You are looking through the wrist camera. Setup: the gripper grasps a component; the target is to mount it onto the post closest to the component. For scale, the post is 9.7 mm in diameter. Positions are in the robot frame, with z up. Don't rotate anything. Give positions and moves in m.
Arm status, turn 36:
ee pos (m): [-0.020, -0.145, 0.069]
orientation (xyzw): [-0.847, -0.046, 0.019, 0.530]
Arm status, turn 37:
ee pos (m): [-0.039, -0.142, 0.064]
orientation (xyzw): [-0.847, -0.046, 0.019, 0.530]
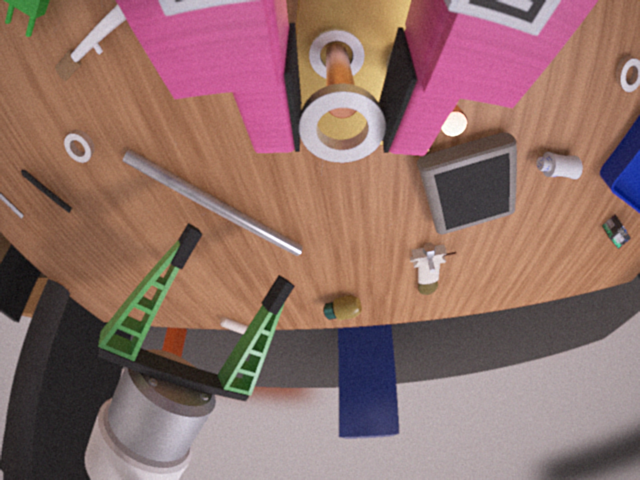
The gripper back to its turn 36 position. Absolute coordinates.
[-0.020, -0.145, 0.069]
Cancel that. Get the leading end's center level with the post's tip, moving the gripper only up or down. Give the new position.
[-0.039, -0.142, 0.063]
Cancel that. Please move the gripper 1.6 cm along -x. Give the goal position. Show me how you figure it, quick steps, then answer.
Now at [-0.039, -0.142, 0.064]
Move by [-0.016, 0.000, 0.000]
x: -0.039 - 0.016 = -0.055
y: -0.142 + 0.000 = -0.142
z: 0.064 + 0.000 = 0.064
Answer: [-0.055, -0.142, 0.064]
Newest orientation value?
[-0.847, -0.046, 0.019, 0.530]
